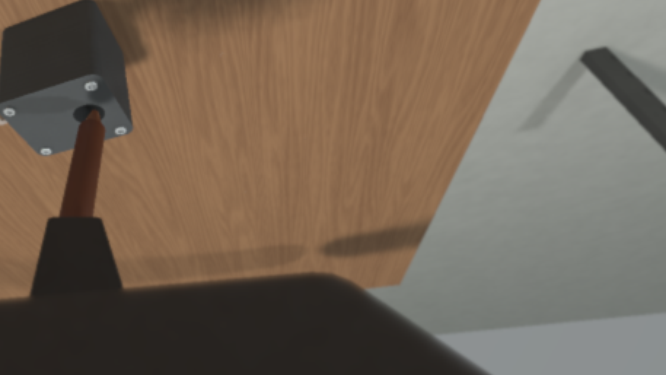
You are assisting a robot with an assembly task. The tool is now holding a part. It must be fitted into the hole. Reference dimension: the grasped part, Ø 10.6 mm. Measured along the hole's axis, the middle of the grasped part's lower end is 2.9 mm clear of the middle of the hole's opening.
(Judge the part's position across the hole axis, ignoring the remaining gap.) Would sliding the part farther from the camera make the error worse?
No
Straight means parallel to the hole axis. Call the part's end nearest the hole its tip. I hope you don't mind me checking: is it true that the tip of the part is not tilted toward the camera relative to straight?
Yes
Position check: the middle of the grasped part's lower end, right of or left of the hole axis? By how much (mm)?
Right, 3 mm
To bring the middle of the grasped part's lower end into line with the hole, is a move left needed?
Yes
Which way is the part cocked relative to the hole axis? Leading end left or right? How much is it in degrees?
Right, 9 degrees
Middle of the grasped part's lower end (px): (95, 108)
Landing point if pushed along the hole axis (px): (95, 102)
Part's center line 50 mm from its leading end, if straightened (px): (104, 221)
